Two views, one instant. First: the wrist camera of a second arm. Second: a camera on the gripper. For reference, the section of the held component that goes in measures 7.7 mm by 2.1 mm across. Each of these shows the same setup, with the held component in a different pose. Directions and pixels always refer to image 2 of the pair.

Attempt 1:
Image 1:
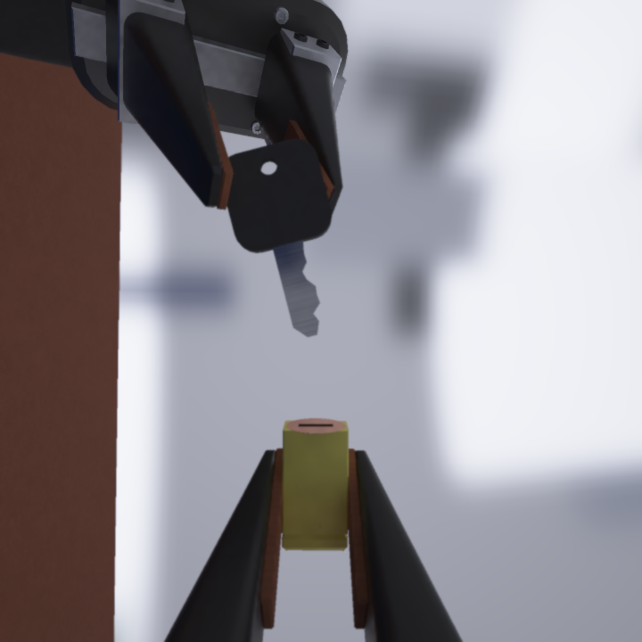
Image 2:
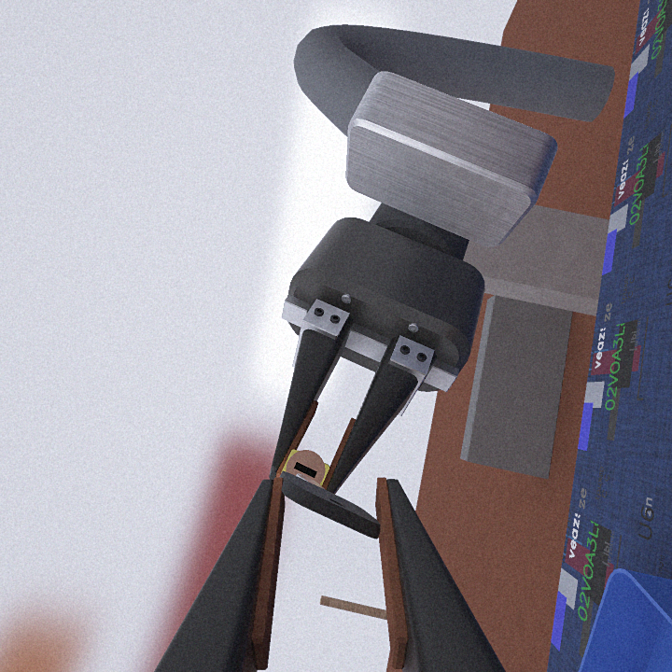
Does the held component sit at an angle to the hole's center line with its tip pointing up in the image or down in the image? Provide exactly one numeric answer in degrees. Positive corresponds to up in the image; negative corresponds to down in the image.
7
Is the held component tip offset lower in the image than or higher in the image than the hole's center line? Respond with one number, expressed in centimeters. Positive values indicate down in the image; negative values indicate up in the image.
0.19
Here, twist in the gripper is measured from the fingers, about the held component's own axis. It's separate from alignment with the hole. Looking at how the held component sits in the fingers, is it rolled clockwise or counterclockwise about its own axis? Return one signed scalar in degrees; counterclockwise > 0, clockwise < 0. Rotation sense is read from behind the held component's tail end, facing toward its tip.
-26
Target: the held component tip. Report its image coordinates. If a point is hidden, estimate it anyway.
(302, 478)
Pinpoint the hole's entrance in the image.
(305, 470)
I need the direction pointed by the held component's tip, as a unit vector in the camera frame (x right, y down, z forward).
[-0.24, 0.13, 0.96]
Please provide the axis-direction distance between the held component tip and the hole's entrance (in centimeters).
2.07

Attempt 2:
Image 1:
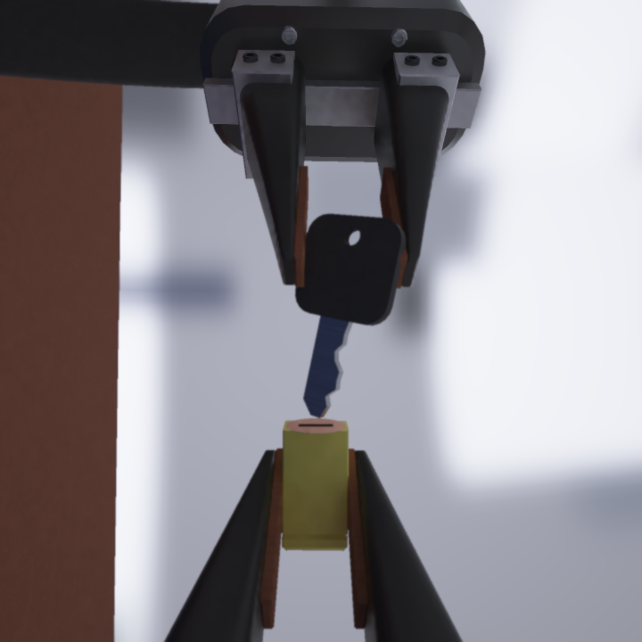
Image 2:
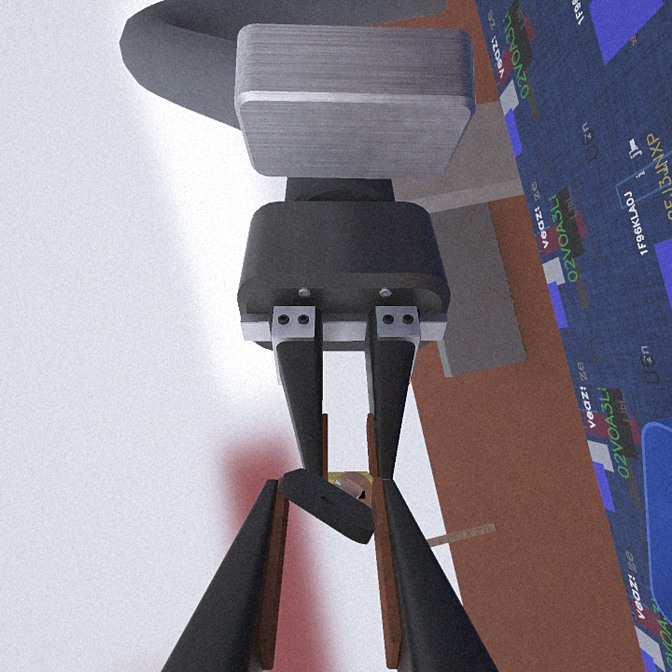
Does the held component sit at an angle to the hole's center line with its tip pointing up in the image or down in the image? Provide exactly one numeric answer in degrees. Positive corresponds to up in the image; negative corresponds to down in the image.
0
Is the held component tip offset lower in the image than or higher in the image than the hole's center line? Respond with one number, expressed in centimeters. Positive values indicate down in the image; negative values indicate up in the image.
-0.34
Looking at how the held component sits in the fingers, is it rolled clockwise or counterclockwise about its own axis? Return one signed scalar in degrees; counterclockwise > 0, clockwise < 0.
-29
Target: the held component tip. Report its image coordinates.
(351, 484)
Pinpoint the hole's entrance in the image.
(352, 494)
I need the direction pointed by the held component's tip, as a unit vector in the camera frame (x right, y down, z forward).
[0.18, 0.19, 0.96]
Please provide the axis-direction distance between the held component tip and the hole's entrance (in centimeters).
0.30

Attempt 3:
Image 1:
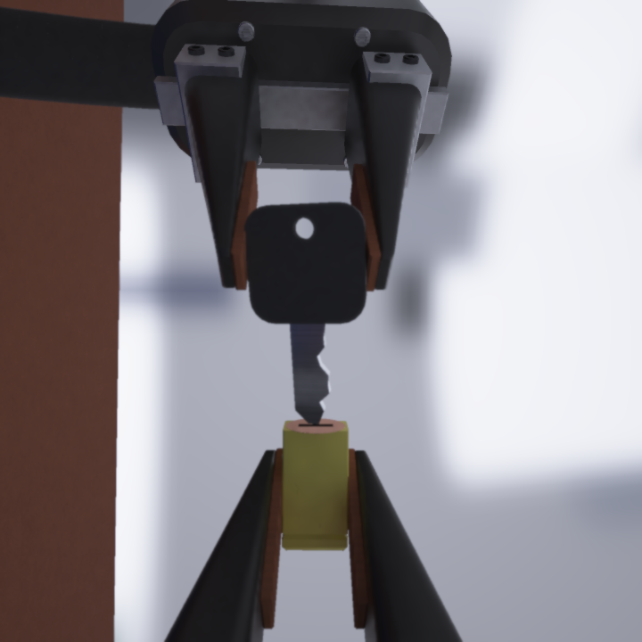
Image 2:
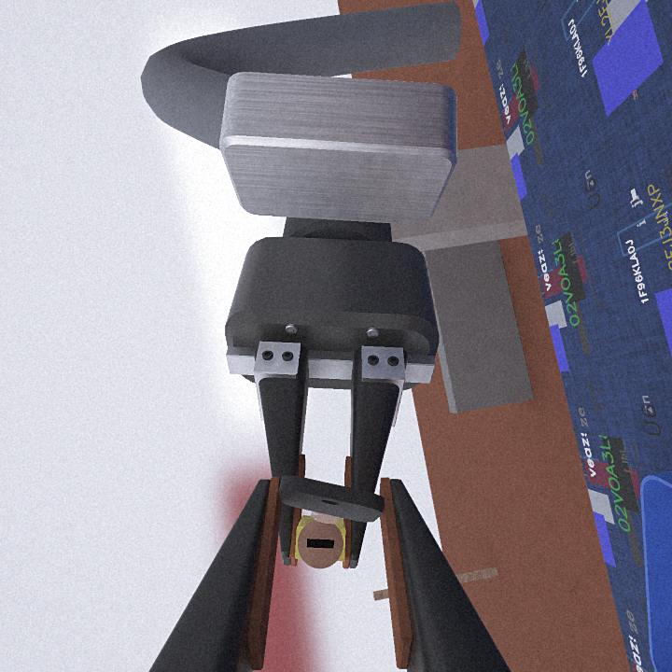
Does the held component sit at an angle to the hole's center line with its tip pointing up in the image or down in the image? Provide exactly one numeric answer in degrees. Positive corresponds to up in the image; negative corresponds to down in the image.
-14
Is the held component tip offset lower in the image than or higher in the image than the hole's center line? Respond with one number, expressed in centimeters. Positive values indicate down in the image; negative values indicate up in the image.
-0.72
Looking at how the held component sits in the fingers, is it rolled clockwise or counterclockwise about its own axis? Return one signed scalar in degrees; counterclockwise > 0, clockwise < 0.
-12
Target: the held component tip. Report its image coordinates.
(322, 518)
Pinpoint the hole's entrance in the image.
(320, 543)
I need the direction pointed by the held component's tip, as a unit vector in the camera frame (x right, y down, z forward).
[-0.08, 0.48, 0.87]
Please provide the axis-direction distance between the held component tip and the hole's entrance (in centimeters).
0.27
